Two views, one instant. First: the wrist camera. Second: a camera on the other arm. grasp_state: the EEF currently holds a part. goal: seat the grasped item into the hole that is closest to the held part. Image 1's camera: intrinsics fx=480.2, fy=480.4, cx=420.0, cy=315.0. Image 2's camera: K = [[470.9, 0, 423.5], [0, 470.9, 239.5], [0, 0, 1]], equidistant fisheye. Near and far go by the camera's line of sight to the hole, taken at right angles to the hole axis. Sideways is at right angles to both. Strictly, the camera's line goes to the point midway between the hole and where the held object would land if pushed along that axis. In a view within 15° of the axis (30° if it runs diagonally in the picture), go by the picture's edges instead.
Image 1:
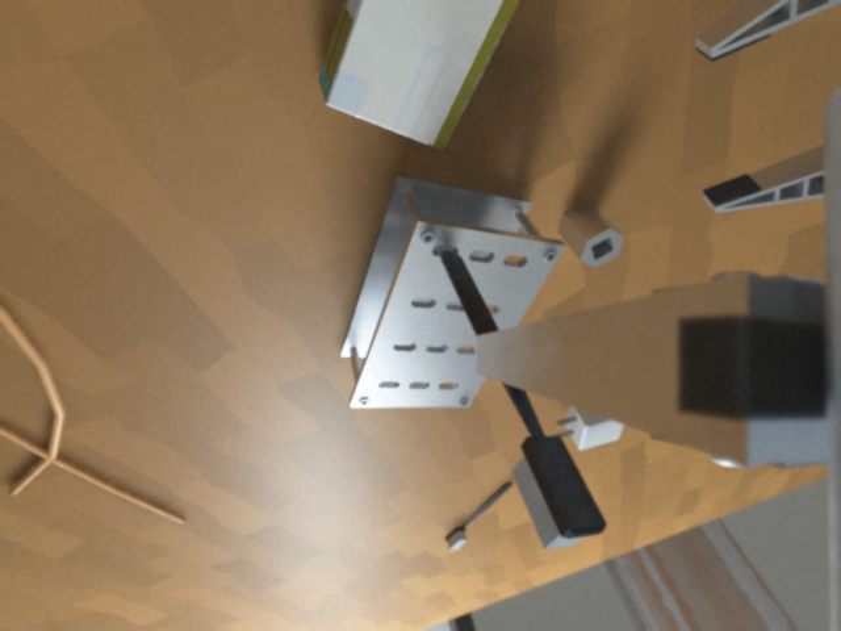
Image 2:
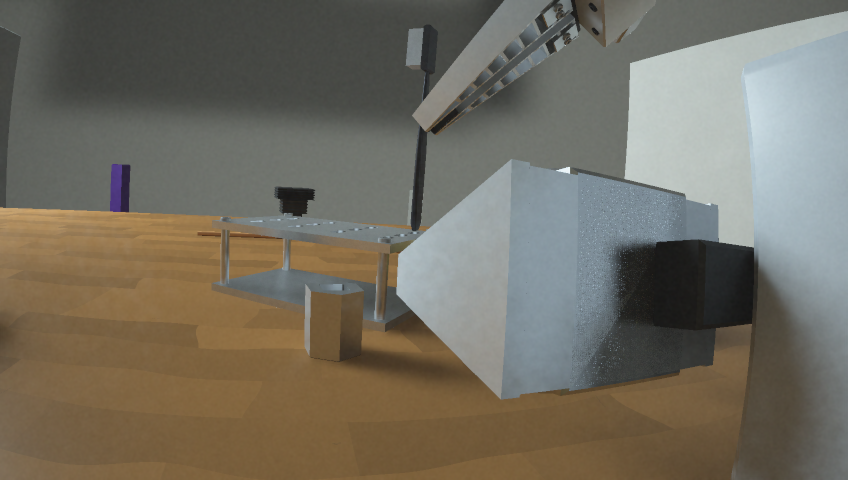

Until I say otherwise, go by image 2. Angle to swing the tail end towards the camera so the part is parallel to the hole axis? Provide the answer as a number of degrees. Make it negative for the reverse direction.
0
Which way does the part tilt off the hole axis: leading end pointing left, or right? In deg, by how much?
0 degrees
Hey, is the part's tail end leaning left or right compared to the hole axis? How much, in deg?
0 degrees
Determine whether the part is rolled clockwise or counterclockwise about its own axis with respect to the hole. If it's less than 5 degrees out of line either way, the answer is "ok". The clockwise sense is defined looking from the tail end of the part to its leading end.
ok
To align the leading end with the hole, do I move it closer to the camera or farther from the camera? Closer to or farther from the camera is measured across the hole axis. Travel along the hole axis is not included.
farther
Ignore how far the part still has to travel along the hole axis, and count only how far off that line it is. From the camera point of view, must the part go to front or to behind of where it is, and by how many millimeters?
To behind, 1 mm
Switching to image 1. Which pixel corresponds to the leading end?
[448, 252]
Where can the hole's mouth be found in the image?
[445, 251]
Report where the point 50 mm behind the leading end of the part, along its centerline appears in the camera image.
[493, 344]
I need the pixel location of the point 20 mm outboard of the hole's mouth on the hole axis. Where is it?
[460, 283]
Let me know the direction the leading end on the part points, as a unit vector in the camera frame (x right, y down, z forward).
[-0.24, -0.67, 0.70]
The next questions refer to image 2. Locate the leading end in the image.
[415, 230]
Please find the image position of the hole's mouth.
[414, 232]
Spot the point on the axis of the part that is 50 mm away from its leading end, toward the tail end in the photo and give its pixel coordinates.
[422, 136]
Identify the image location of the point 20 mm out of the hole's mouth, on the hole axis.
[417, 195]
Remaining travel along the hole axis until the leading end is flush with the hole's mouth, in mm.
1 mm
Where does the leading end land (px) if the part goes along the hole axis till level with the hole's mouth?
[414, 233]
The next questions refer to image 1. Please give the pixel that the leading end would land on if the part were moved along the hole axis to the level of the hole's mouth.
[447, 250]
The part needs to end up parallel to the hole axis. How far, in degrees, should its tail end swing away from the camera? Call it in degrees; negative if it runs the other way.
0
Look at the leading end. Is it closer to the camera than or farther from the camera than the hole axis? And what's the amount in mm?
0 mm
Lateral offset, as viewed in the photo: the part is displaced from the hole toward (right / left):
Right
